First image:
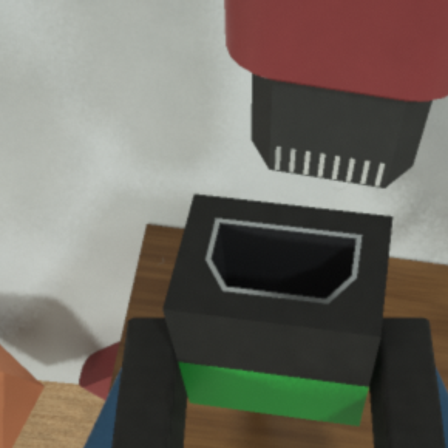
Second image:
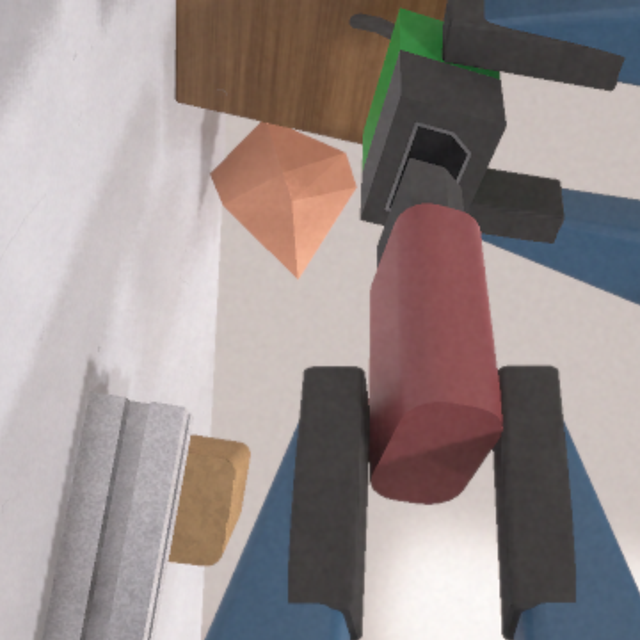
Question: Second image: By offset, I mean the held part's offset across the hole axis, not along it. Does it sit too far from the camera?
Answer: No.
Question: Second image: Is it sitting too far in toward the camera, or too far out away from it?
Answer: Too far in toward the camera
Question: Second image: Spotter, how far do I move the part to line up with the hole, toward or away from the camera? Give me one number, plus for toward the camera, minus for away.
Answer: -6.5 mm
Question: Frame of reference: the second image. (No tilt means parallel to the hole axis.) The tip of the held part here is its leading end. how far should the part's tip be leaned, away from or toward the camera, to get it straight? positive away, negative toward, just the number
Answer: -3°
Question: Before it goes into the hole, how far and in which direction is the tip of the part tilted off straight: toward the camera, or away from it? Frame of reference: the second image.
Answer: 3° away from the camera
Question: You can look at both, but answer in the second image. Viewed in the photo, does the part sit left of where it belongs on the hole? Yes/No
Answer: Yes
